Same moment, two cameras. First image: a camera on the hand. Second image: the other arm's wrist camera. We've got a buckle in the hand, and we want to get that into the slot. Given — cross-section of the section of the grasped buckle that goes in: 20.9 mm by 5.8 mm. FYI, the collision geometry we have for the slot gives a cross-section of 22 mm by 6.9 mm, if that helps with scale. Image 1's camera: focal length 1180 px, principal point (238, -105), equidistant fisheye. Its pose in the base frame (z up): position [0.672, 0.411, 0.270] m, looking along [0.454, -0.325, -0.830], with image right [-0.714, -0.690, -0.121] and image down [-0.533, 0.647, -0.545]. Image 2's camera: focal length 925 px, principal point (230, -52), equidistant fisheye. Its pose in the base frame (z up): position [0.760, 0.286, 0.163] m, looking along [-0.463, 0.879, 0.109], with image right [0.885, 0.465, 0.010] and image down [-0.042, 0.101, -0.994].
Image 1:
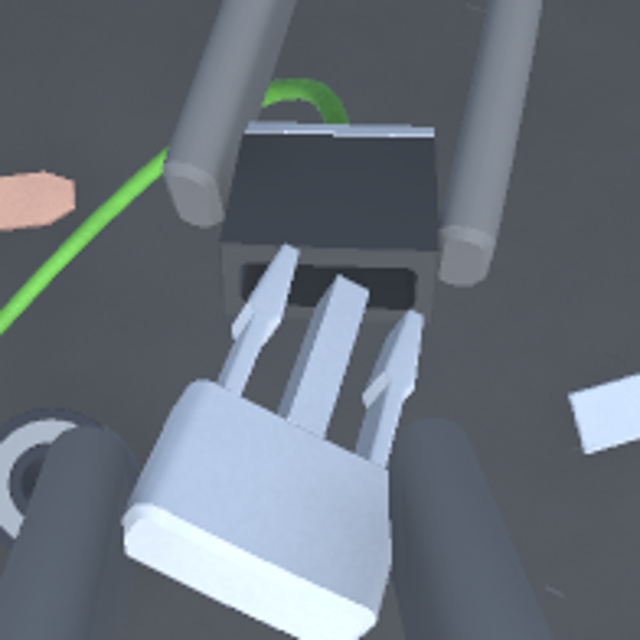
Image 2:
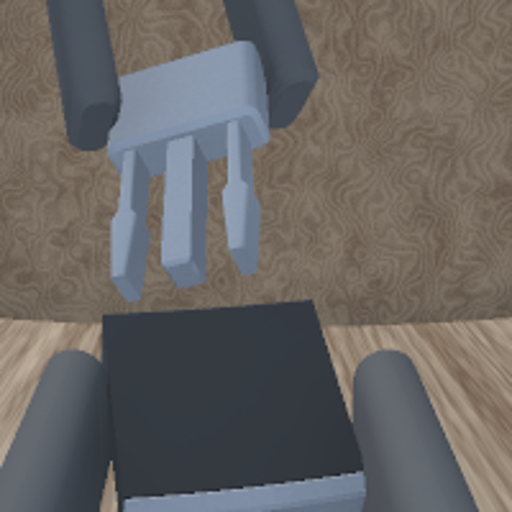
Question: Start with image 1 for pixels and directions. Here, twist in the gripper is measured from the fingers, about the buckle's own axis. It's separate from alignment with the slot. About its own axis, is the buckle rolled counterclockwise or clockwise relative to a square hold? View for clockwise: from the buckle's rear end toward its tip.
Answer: clockwise
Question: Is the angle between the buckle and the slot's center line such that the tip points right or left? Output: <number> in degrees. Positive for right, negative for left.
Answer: 9.3
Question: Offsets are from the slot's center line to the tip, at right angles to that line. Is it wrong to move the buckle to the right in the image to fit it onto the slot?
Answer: Yes
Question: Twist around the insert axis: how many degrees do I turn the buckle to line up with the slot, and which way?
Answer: 26.0°, counterclockwise
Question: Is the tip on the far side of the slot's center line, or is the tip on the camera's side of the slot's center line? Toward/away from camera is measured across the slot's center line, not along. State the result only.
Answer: camera's side
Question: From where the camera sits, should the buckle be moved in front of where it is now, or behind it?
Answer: behind
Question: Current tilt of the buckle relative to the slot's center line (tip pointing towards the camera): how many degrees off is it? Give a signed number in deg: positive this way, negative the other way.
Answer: -0.1
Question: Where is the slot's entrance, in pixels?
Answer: (328, 286)
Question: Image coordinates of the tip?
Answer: (343, 295)
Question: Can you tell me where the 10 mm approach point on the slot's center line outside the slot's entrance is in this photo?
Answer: (323, 340)
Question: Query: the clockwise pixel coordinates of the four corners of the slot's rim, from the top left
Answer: (239, 261), (418, 268), (414, 310), (240, 303)
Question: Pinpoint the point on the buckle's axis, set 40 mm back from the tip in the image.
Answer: (252, 556)
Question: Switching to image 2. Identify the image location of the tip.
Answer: (183, 275)
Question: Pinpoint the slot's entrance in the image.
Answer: (204, 333)
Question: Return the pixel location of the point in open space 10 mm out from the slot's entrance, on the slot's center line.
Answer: (193, 276)
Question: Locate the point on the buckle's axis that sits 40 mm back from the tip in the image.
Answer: (189, 89)
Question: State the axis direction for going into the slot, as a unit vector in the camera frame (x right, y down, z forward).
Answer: [0.18, 0.50, -0.85]
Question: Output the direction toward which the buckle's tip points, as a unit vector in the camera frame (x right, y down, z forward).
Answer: [0.01, 0.50, -0.87]
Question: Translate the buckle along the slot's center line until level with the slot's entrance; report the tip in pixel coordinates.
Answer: (191, 314)
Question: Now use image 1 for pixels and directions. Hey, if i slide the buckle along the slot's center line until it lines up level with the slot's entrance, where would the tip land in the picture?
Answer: (346, 260)
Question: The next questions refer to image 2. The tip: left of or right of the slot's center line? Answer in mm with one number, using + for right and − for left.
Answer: -1.3
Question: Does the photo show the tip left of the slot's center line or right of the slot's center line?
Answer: left
